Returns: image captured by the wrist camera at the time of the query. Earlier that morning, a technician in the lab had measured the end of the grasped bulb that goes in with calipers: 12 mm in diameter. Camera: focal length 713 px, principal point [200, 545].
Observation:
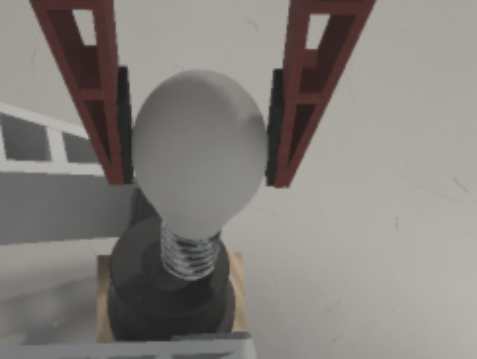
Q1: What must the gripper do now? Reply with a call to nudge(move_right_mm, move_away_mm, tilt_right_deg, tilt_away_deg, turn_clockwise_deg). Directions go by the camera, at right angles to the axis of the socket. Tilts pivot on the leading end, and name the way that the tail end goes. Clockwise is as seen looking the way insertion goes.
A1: nudge(-4.1, 0.5, -5, -4, 0)
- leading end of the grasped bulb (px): [188, 259]
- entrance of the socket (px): [169, 264]
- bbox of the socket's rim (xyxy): [139, 238, 199, 290]
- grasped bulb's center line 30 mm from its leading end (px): [201, 134]
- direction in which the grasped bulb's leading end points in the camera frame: [-0.09, 0.33, 0.94]
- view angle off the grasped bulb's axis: 42°
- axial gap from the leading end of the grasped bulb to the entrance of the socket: 2.1 mm
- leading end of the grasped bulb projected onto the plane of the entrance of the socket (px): [188, 265]
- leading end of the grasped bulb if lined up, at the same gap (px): [169, 257]
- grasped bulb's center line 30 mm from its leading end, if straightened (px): [187, 142]
